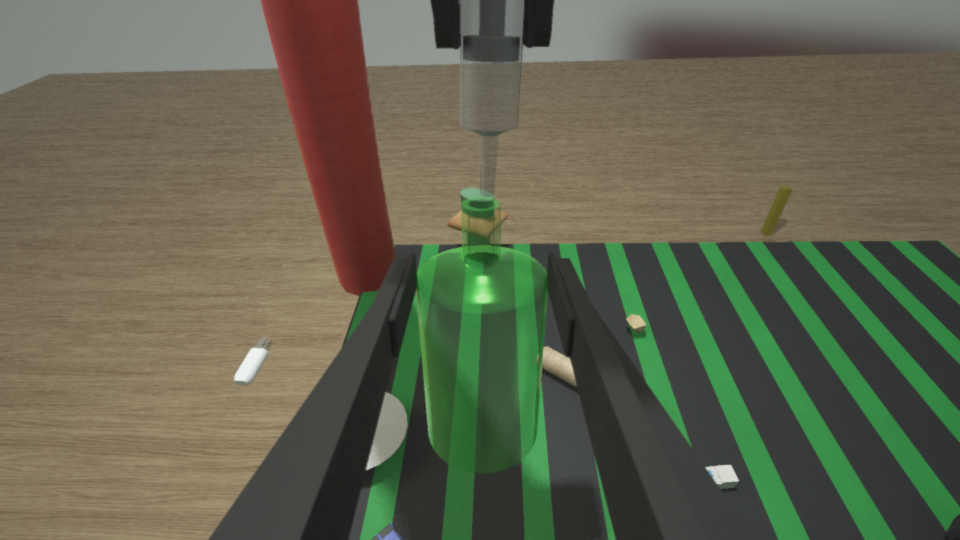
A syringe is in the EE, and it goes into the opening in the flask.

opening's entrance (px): [481, 203]
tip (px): [487, 194]
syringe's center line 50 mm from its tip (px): [492, 26]
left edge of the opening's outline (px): [468, 203]
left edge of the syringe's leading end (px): [480, 194]
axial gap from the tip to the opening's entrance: 2.6 mm
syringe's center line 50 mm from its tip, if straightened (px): [487, 26]
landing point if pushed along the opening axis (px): [487, 201]
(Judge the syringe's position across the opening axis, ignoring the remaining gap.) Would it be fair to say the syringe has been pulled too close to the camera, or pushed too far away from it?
pushed
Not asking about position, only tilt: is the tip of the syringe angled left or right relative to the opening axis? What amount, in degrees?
left, 2°
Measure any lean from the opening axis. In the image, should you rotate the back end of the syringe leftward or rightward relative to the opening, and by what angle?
Leftward, 2°
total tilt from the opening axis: 2°
